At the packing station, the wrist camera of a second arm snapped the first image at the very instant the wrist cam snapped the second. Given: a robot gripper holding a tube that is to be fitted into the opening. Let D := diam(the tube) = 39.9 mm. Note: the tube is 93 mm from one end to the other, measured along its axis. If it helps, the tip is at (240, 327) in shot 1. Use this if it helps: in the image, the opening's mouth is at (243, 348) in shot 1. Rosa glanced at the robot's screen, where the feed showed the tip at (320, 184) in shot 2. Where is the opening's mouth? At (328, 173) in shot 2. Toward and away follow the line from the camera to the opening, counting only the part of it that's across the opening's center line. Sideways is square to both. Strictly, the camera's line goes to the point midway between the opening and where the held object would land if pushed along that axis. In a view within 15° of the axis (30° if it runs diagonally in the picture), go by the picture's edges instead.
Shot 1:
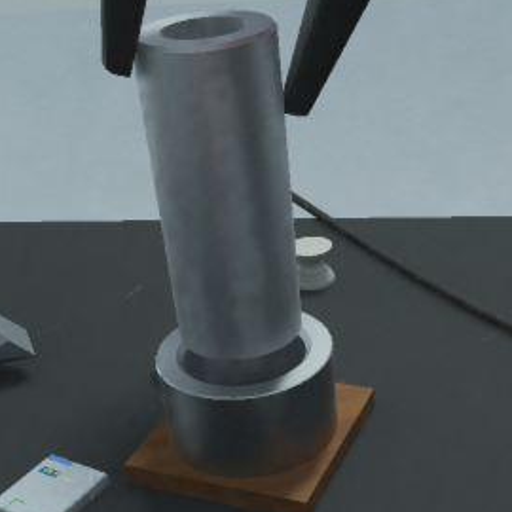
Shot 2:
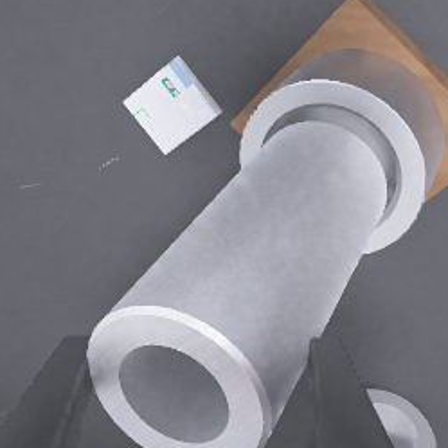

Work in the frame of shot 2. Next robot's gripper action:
It's lined up and straight, so slide it straight in.
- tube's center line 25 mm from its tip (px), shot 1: (232, 257)
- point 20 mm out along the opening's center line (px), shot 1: (236, 294)
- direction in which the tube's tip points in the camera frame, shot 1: [0.09, 0.81, 0.59]
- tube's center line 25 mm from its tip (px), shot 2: (291, 225)
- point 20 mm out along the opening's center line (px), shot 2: (307, 203)
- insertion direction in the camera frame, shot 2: [0.37, -0.43, 0.82]
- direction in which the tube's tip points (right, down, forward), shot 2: [0.37, -0.43, 0.82]
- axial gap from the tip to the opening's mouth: 8.0 mm
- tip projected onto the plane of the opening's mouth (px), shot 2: (328, 172)
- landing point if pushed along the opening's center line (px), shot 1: (243, 348)

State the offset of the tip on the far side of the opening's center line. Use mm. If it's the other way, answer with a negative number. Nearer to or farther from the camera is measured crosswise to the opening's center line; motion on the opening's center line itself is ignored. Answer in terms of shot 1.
0.1

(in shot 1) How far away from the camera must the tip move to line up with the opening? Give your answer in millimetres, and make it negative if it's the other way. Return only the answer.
-0.1
